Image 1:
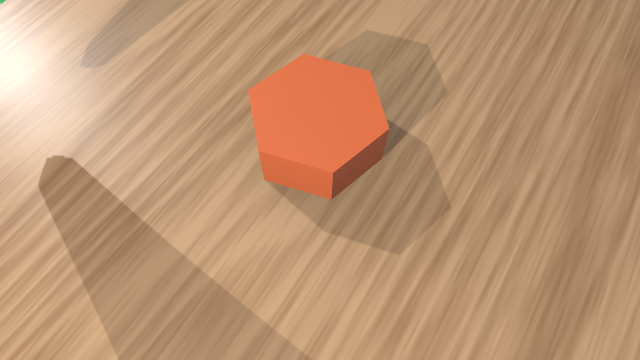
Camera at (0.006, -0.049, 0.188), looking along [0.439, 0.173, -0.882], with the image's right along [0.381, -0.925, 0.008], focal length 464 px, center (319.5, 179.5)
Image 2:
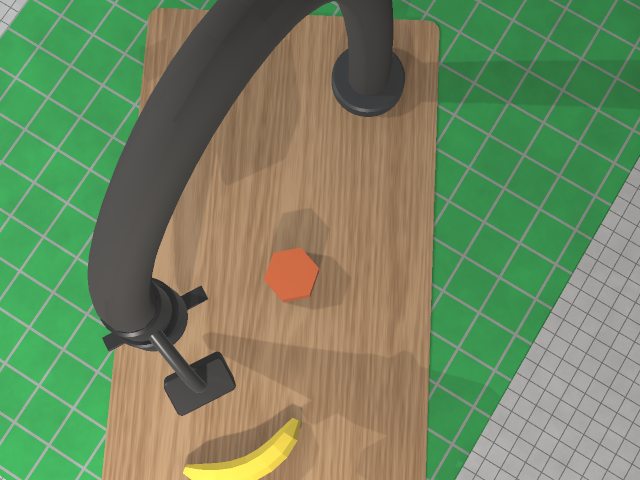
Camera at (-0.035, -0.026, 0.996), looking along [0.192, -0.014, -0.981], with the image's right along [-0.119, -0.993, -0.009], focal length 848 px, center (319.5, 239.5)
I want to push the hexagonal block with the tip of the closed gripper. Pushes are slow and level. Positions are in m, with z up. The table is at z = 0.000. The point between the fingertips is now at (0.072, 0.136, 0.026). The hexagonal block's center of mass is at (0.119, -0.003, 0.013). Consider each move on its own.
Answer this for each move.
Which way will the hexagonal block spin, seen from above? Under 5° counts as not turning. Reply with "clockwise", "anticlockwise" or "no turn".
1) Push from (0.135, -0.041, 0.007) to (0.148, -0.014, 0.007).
anticlockwise
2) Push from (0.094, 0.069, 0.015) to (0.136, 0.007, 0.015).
clockwise
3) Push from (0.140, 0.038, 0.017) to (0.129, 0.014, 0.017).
no turn
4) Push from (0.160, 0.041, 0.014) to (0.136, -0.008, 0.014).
clockwise
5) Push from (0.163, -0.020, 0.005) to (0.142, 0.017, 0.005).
anticlockwise
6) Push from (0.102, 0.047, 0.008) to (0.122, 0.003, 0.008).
clockwise
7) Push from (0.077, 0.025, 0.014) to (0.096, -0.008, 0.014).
anticlockwise
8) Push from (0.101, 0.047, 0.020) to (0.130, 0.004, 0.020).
clockwise
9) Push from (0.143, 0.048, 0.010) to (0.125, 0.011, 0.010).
no turn
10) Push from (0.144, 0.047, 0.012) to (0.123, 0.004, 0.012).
no turn
